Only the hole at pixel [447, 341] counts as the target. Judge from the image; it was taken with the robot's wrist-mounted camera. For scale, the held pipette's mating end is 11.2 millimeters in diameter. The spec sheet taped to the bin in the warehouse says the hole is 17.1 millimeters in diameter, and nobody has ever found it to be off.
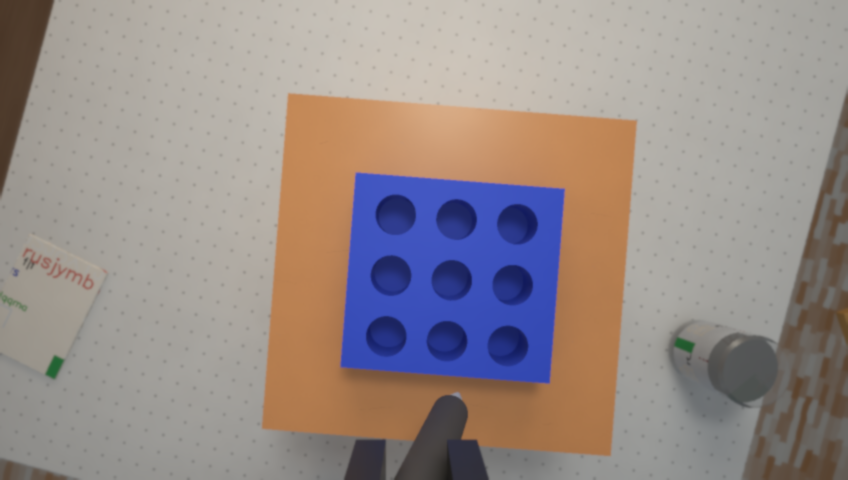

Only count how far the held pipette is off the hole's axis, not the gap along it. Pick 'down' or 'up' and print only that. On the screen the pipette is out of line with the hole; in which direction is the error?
down

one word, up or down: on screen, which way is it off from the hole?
down

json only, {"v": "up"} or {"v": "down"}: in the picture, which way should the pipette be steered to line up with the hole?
{"v": "up"}

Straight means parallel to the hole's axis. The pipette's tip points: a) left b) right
b

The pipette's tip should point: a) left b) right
a

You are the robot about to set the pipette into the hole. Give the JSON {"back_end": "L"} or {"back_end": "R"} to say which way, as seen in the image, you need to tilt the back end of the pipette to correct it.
{"back_end": "R"}

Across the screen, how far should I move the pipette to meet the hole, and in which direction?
3.2 mm to the left
